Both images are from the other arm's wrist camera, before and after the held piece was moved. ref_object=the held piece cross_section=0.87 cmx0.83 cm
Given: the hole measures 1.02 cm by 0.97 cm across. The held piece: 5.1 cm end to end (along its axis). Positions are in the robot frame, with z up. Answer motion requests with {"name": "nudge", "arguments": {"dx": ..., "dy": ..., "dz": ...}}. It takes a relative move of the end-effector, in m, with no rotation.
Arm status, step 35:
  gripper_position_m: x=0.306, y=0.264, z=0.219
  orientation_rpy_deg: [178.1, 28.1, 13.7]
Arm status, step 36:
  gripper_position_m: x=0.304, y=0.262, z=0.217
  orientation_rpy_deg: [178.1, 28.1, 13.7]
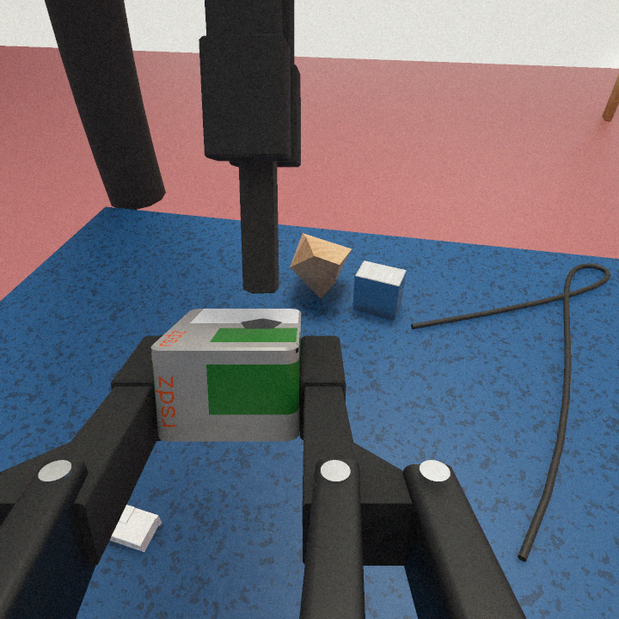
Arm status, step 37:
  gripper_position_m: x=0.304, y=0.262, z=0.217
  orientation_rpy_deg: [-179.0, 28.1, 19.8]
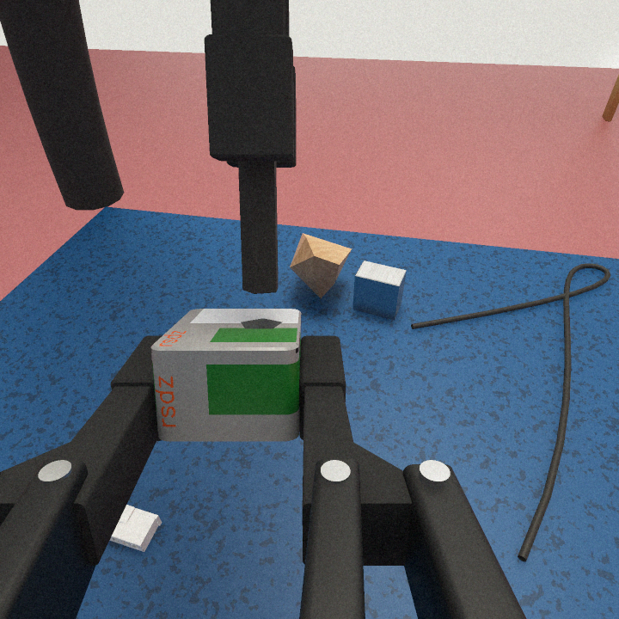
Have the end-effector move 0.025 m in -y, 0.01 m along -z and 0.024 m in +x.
{"name": "nudge", "arguments": {"dx": 0.024, "dy": -0.025, "dz": -0.010}}

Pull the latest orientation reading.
[-179.0, 28.1, 19.8]
